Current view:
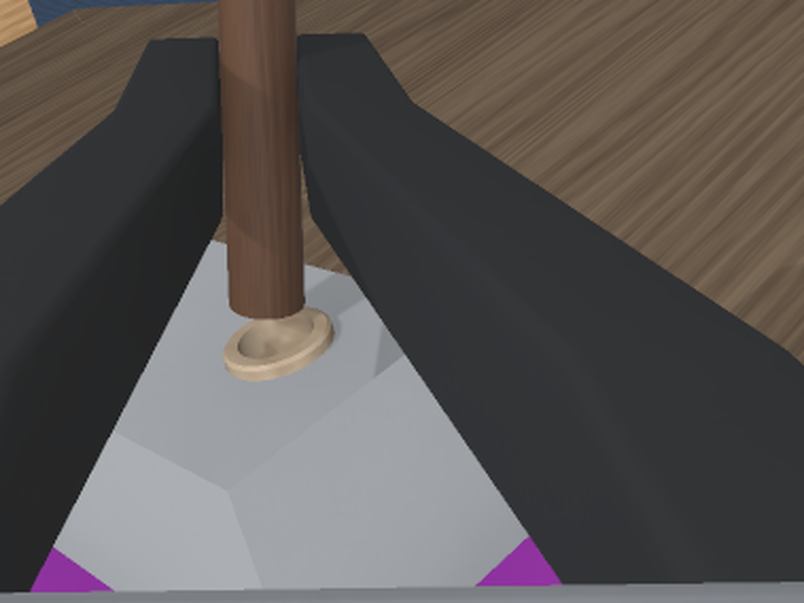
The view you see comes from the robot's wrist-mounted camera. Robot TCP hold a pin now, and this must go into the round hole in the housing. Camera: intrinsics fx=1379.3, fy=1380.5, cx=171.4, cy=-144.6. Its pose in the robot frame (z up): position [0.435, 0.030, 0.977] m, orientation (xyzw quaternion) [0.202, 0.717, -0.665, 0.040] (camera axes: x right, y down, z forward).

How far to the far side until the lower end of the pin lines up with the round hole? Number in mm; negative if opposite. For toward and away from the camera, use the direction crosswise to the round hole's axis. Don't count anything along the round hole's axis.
-3

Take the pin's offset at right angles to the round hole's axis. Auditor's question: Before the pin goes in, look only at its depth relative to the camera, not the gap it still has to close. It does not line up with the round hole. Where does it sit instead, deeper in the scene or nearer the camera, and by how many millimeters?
Deeper in the scene, 3 mm

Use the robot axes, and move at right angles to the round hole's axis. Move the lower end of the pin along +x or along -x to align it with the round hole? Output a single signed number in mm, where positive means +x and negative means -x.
1

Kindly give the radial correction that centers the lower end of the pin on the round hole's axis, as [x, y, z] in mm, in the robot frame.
[0.8, 2.9, 0.0]

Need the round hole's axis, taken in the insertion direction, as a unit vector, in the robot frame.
[0.00, 0.00, -1.00]

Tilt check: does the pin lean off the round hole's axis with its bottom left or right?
Left

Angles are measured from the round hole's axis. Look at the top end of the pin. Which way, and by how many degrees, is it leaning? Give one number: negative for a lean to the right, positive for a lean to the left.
-17°

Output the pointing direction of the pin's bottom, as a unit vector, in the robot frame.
[0.28, -0.07, -0.96]

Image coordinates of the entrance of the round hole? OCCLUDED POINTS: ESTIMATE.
[275, 335]

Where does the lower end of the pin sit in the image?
[266, 302]

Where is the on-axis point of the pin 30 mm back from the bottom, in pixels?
[257, 51]

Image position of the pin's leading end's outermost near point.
[272, 319]

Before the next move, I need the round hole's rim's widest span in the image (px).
80 px

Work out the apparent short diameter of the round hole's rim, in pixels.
37 px

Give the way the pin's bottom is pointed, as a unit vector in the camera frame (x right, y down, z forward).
[0.04, 0.99, 0.11]

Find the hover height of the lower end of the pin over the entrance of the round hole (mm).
3 mm

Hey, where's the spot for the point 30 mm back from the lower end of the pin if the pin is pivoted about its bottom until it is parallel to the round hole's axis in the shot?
[182, 65]

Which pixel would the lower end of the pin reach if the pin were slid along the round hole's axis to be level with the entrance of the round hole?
[274, 323]
